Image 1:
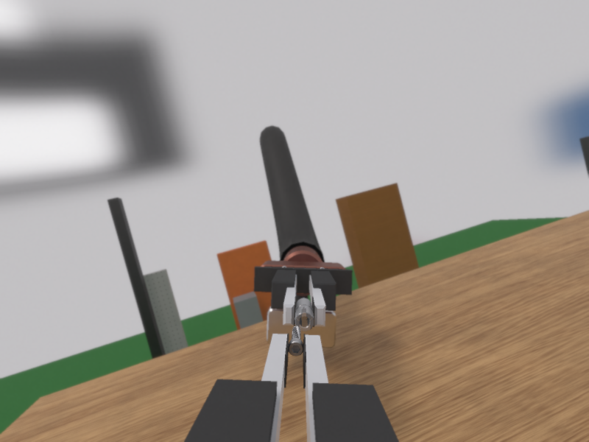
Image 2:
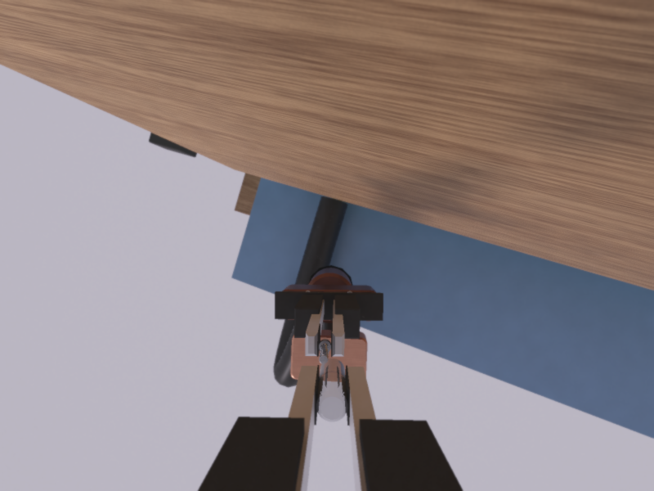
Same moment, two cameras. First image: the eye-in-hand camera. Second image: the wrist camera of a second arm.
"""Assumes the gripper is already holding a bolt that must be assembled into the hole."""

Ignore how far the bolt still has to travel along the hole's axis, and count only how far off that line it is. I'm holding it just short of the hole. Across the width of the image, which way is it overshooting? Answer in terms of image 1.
To the left.
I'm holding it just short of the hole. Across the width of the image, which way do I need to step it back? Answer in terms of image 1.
To the right.
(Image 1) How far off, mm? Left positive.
4 mm
